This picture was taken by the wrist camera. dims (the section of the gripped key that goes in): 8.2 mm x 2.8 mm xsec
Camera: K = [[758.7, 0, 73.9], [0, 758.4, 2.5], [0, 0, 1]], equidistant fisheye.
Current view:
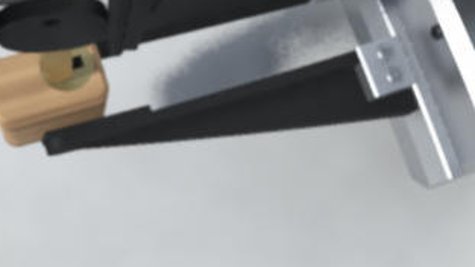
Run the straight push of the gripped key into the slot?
Not yet. Twist the gripped key 10.4° counterclockwise, as seen from its rear end. Move the gripped key 3 mm right and 4 mm to the far side. Then push it straight in.

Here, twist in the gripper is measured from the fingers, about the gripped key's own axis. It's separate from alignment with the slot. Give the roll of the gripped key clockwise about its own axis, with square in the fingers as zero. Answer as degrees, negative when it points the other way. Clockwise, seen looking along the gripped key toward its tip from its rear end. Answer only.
-3.1

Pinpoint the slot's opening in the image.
[66, 65]

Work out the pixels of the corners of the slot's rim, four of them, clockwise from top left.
[48, 63], [80, 54], [84, 66], [51, 75]

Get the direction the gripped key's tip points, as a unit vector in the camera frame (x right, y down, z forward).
[-0.01, 0.37, 0.93]

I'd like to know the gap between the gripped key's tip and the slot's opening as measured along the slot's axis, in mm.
2 mm

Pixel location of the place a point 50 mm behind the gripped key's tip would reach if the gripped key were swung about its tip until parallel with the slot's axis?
[51, 3]

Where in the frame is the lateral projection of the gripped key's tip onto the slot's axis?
[66, 63]

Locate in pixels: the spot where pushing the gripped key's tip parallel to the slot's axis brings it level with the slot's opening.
[55, 78]
